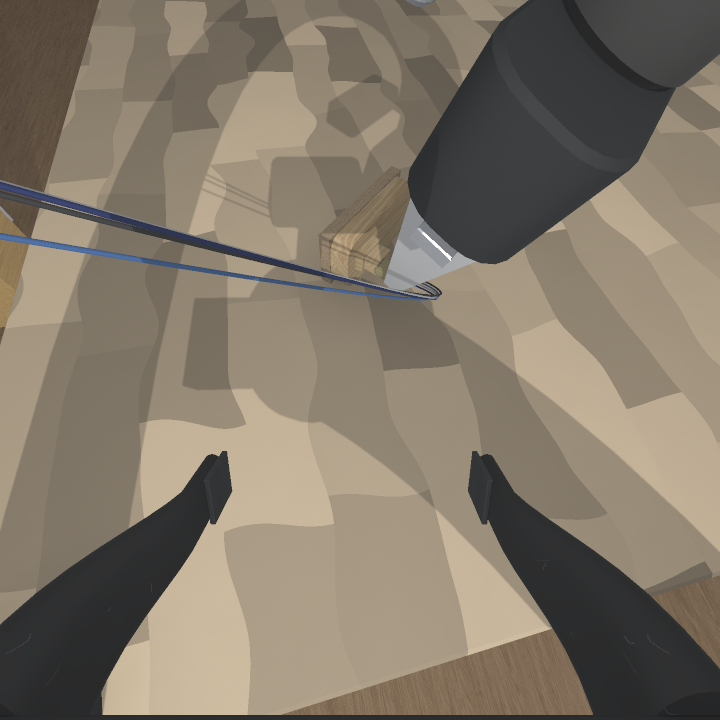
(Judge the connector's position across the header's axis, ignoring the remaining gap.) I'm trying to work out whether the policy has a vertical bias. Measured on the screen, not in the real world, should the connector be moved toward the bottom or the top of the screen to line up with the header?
Top
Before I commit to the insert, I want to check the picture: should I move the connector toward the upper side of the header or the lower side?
Move it toward the upper side in the picture.
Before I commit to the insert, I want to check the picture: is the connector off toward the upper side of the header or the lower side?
It's off toward the lower side in the picture.
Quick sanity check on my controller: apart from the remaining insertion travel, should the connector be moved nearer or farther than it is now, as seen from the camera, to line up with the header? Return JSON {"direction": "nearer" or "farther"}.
{"direction": "farther"}
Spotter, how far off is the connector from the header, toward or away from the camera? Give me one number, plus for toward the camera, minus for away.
+5.1 mm
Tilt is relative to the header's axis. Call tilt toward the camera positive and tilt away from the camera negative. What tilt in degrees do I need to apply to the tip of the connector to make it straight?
+7°
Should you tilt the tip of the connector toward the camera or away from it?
toward
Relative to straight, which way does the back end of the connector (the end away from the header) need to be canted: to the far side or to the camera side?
Far side
